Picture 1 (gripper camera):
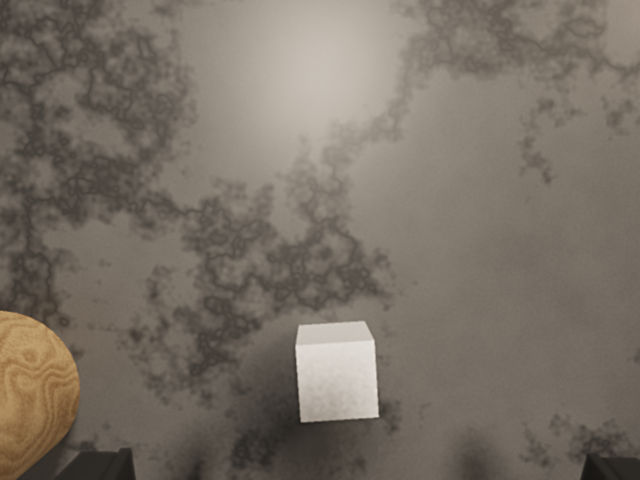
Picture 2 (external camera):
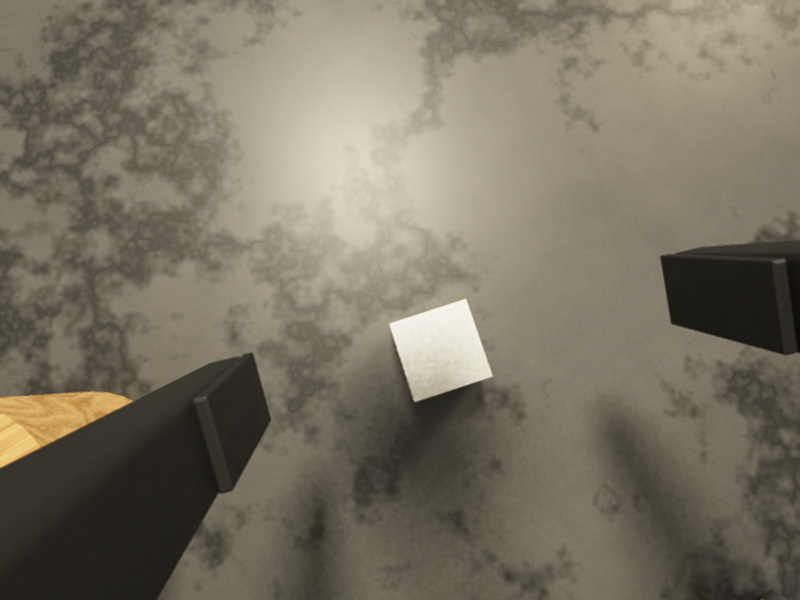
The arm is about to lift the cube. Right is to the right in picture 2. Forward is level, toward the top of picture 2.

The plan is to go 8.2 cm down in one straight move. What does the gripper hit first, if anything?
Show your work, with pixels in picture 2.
Path of the gripper's tip: [466, 337] to [438, 352]
Height above the table: 7.8 cm to -0.4 cm
After 7.6 cm, a finger hits the table at [567, 341].
Answer: The table
